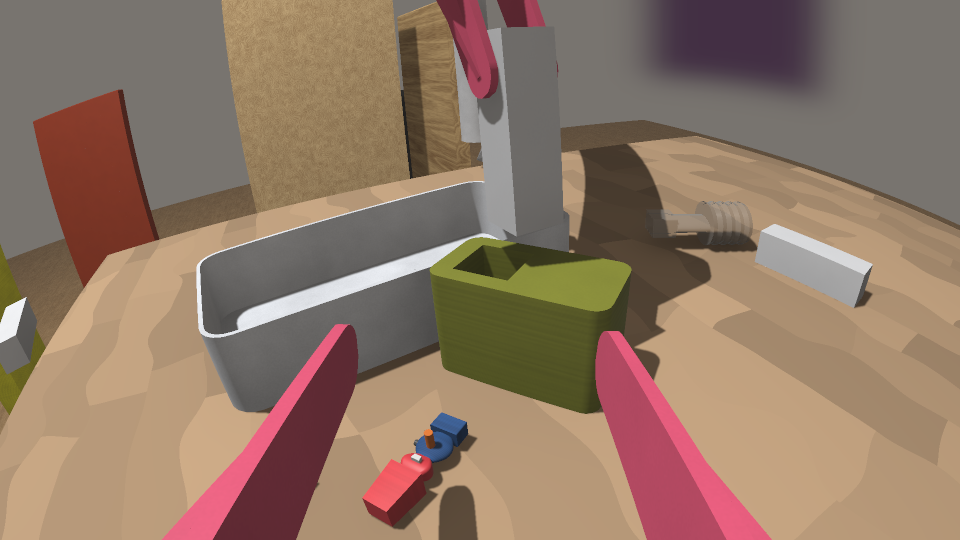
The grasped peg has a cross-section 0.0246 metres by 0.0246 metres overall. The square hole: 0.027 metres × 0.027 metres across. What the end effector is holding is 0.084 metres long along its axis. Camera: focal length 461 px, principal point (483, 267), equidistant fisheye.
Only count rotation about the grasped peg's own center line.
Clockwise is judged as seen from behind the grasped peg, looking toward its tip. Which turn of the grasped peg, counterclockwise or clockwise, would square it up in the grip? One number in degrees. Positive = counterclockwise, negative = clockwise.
-0.3
